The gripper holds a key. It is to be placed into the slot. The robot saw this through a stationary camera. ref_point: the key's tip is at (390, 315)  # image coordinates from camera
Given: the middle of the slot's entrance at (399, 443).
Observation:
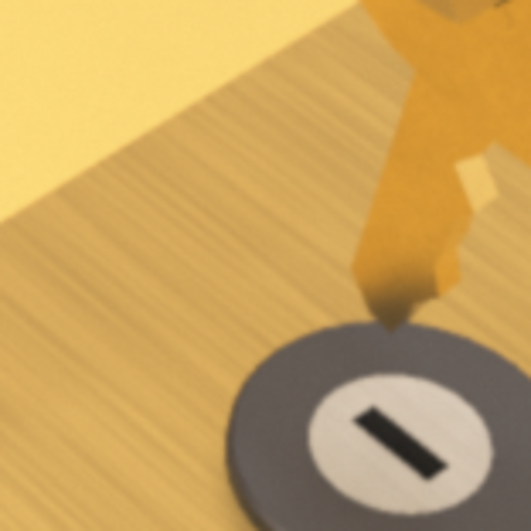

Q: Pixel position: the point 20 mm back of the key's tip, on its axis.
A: (443, 170)
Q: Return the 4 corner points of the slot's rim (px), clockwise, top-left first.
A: (350, 420), (373, 404), (450, 466), (427, 483)
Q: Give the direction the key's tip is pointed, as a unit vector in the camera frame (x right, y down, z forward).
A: [0.06, 0.44, 0.90]
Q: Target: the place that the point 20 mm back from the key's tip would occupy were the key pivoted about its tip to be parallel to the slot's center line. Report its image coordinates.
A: (434, 120)
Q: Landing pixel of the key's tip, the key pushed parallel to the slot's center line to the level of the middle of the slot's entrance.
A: (371, 402)
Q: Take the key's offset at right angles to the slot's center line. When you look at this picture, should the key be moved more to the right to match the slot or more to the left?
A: right
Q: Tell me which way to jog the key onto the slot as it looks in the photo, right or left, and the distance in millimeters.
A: Right, 2.8 millimeters
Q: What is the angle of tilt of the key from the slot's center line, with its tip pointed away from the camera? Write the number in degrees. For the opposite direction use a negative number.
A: 12
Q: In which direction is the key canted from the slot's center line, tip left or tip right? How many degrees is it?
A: Left, 4 degrees
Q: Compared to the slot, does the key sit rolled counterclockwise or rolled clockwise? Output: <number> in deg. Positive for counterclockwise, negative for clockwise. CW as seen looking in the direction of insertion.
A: 0
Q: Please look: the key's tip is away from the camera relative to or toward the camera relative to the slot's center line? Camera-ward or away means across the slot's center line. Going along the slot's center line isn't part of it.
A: Away
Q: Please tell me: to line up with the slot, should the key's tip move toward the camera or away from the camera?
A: Toward
